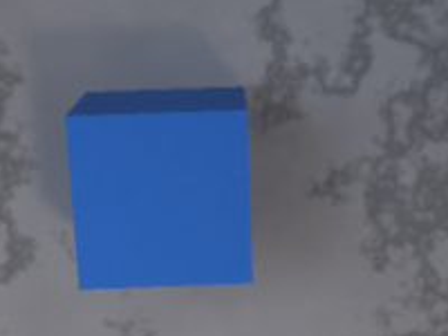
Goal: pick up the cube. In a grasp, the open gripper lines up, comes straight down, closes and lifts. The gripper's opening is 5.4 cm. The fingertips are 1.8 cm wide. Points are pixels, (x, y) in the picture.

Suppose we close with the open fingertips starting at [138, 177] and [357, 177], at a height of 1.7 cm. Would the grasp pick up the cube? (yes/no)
no
